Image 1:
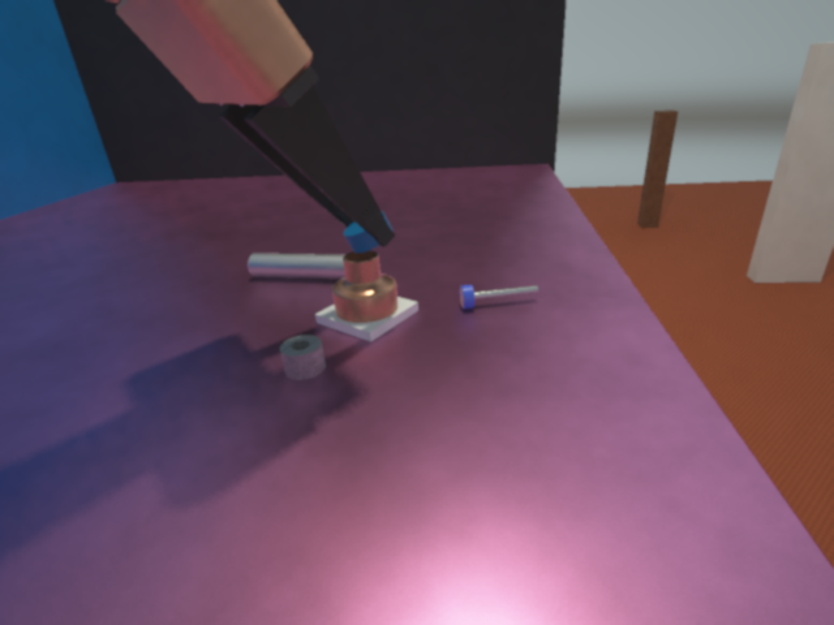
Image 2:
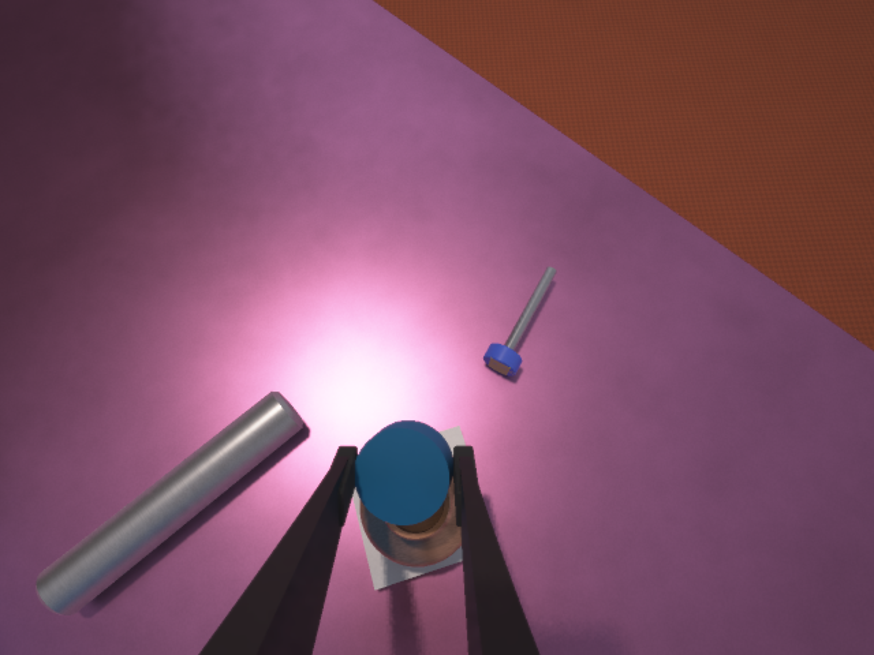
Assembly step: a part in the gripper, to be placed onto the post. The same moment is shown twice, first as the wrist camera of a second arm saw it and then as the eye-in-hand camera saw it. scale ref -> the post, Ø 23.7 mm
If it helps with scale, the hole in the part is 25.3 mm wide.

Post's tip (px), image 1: (360, 255)
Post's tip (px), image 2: (415, 502)
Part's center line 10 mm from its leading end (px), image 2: (403, 473)
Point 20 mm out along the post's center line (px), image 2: (412, 501)
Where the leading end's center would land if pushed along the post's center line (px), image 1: (374, 250)
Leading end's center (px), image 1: (373, 240)
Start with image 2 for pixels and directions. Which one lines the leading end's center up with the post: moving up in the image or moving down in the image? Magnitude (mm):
Down, 11.6 mm
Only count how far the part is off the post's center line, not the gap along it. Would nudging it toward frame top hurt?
Yes
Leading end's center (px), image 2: (409, 464)
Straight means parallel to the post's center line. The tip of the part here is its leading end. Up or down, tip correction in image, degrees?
Down 20°
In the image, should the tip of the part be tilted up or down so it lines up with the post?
down
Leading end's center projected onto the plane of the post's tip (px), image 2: (410, 466)
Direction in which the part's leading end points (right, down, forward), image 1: [0.42, 0.77, 0.49]
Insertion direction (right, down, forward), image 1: [0.06, 0.89, 0.46]
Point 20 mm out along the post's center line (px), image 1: (357, 226)
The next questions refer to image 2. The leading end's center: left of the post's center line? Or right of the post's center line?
Left
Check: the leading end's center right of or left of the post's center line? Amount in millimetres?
Left, 1.9 mm
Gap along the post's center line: 7.3 mm
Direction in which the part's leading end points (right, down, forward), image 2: [0.14, -0.01, 0.99]
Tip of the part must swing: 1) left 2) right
1
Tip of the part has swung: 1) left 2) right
2
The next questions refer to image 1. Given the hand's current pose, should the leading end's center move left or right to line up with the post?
Left
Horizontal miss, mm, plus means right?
9.3 mm
